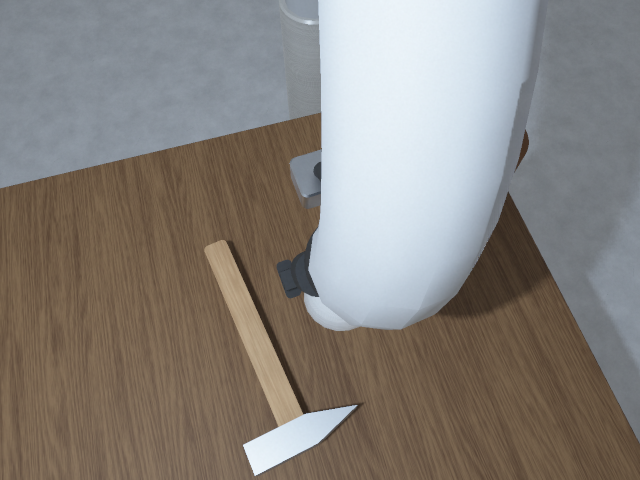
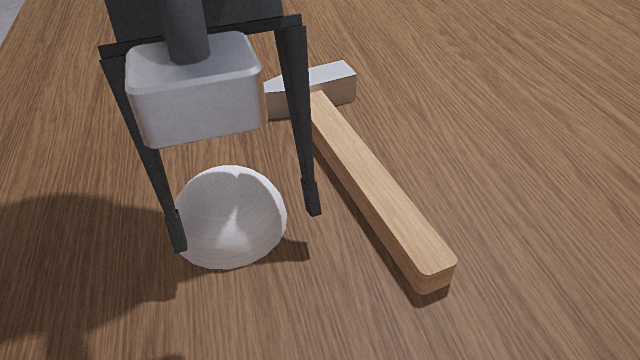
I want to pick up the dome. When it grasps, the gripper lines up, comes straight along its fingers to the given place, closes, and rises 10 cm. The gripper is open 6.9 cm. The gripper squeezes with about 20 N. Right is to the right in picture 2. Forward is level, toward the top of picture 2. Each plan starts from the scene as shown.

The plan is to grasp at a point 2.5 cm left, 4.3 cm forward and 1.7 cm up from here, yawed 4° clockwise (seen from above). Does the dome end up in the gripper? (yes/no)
no

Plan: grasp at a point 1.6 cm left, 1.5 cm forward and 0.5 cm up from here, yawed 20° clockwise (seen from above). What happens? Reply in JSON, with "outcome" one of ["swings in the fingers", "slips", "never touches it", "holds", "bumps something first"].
{"outcome": "slips"}

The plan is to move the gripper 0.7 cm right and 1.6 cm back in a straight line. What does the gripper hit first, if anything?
Nothing

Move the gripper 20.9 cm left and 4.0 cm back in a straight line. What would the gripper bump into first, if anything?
The dome
